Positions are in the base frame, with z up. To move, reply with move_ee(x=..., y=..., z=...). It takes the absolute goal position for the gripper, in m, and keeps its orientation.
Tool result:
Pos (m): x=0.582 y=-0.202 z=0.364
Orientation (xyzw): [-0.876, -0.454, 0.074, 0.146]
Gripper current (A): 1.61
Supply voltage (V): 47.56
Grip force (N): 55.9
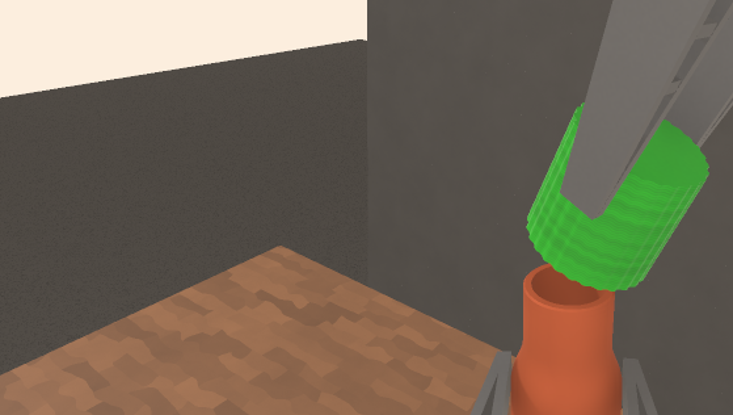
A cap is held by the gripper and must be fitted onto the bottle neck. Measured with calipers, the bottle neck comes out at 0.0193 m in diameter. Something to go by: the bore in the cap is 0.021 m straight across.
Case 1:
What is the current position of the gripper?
x=0.582 y=-0.202 z=0.364
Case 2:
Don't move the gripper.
move_ee(x=0.582, y=-0.202, z=0.364)
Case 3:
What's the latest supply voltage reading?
47.56 V
